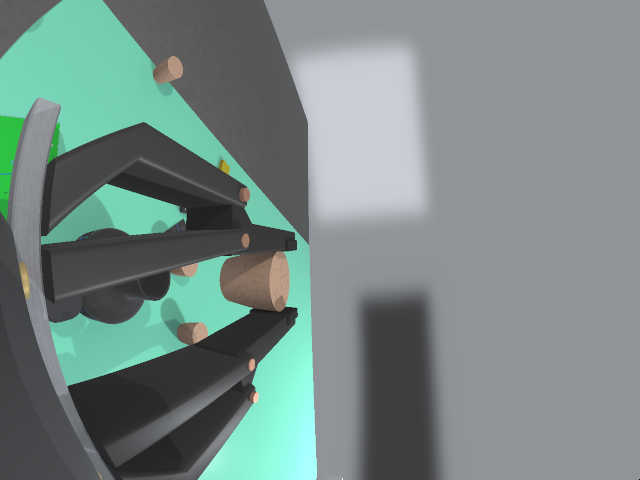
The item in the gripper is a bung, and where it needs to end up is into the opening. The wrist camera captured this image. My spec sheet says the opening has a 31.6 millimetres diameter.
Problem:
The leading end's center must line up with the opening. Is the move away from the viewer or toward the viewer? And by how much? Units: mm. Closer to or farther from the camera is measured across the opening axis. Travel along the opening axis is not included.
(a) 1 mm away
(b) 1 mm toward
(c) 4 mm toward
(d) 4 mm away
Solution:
d
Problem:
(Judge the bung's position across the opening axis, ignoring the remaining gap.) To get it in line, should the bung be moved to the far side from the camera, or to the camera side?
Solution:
To the far side from the camera, 4 mm.
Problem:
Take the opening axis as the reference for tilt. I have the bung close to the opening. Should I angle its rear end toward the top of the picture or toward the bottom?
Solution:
Top
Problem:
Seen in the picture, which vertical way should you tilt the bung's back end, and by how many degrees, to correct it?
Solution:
Up, 3°
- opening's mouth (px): (154, 276)
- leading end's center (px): (231, 279)
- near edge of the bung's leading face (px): (219, 279)
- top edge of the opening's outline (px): (154, 255)
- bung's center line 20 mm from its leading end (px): (262, 280)
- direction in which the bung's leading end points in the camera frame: [-0.98, 0.03, 0.17]
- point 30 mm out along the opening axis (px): (184, 276)
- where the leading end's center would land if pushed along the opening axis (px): (151, 279)
